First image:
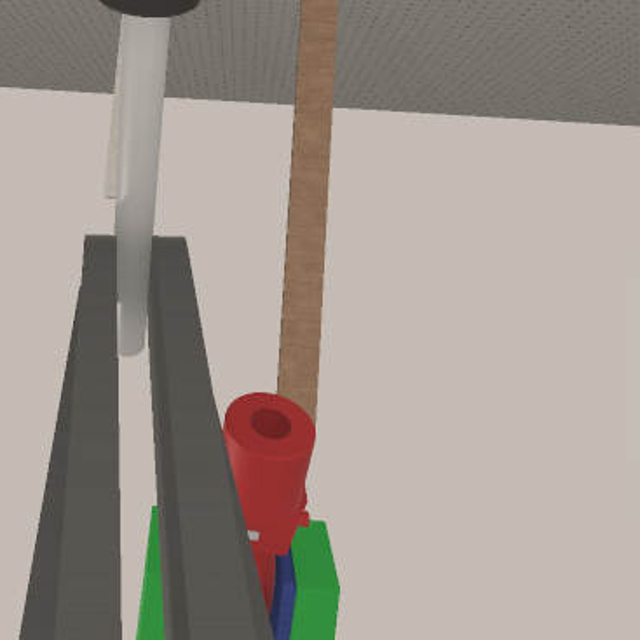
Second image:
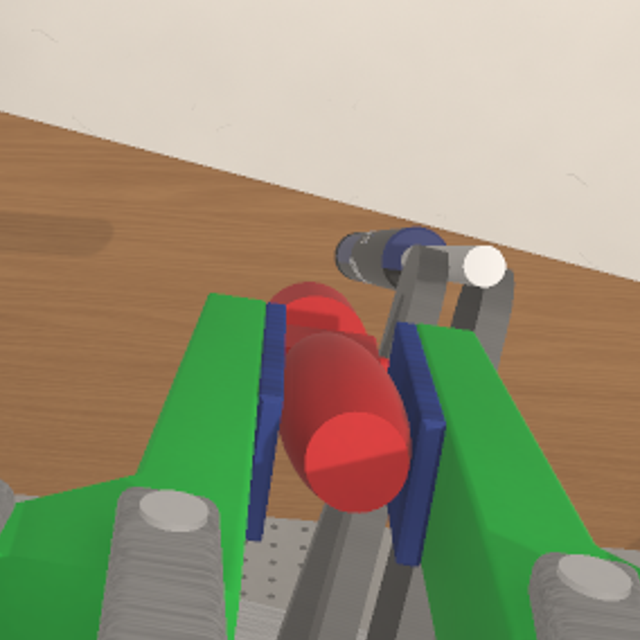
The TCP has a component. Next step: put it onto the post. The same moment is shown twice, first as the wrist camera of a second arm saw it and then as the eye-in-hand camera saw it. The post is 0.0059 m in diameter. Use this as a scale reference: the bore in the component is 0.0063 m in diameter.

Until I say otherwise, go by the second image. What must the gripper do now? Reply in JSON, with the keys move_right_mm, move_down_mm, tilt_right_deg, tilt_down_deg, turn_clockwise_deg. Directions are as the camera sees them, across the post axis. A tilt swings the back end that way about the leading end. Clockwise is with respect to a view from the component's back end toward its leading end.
{"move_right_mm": 24.7, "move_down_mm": -9.0, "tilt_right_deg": 0, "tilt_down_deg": -7, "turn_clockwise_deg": 0}
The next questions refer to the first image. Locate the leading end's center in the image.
(270, 423)
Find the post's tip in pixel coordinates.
(126, 343)
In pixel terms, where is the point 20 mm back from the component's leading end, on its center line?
(251, 516)
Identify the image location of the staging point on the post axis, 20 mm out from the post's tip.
(122, 424)
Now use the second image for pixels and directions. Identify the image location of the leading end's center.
(308, 330)
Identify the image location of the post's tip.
(484, 266)
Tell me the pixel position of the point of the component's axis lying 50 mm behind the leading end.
(345, 430)
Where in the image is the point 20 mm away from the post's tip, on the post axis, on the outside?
(520, 268)
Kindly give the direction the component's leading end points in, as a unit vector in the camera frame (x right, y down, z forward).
[0.02, -0.08, 1.00]
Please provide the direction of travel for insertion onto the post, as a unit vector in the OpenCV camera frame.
[0.03, 0.04, 1.00]
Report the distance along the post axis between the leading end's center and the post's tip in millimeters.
1 mm
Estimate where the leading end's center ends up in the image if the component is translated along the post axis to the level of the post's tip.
(308, 329)
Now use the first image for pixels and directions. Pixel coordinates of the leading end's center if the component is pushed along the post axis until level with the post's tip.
(271, 419)
